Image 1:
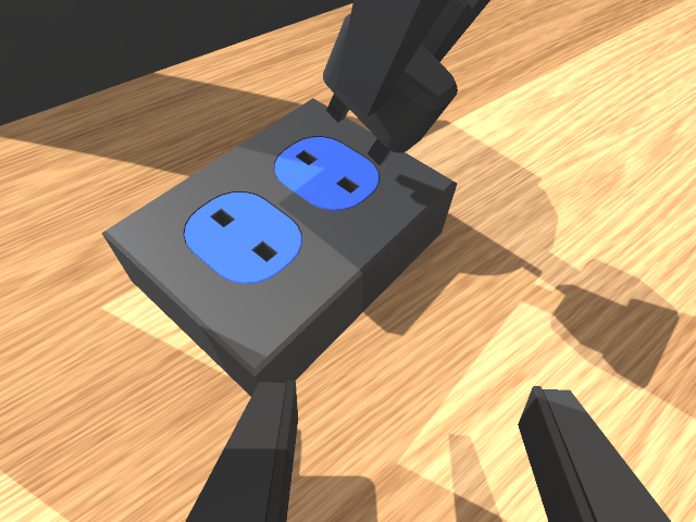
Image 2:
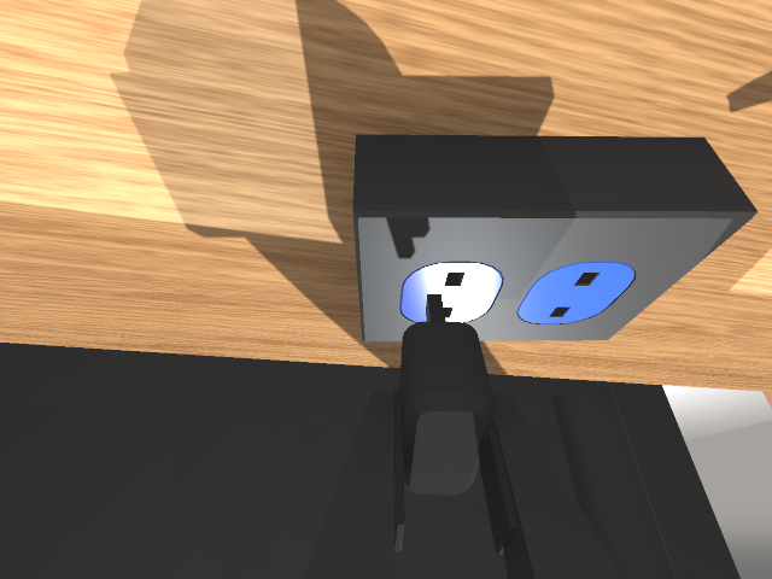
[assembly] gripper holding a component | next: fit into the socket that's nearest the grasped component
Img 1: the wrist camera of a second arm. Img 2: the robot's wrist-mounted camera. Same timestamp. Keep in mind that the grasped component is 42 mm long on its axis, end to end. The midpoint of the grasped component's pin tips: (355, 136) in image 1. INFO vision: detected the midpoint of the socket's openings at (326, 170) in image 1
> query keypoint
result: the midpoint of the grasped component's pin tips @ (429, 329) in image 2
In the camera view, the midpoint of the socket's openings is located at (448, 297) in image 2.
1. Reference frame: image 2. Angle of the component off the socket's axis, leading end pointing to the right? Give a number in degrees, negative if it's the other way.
-2

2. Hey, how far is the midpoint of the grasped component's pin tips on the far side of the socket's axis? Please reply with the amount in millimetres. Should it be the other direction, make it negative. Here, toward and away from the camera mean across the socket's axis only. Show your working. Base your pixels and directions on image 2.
Image 2: leading end at (429, 329), socket at (448, 297)
Image 1: leading end at (355, 136), socket at (326, 170)
Let g be the gap along the axis, d the offset away from image 2's camera, and s the offset to the right in image 2
s ≈ -7.3 mm
In image 2 it looks 9.2 mm out along the axis: 0.86 g + 0.51 d + 0.02 s = 9.2
In image 1 it looks 10.6 mm across the axis (right is positive): -0.85 d - 0.53 s = 10.6
Solving: g = 15.6 mm, d = -7.9 mm
Final answer: -7.9

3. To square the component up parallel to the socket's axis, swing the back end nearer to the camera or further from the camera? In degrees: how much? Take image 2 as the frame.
further, 21°

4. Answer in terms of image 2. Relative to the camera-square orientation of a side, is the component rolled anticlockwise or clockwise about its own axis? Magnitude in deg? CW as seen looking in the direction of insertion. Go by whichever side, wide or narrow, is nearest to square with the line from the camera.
clockwise, 10°

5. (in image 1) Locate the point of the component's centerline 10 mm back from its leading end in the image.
(365, 119)

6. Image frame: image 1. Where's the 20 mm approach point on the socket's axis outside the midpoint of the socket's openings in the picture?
(326, 129)

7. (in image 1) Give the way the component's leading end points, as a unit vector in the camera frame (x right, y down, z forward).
[-0.33, 0.36, 0.87]

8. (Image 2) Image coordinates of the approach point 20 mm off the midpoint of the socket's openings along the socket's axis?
(455, 351)

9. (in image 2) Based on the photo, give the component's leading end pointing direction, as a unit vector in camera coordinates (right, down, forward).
[0.01, -0.60, 0.80]

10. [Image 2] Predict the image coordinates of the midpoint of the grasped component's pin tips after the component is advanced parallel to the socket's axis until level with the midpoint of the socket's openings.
(426, 287)

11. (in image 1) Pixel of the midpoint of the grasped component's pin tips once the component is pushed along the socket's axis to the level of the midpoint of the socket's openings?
(353, 167)
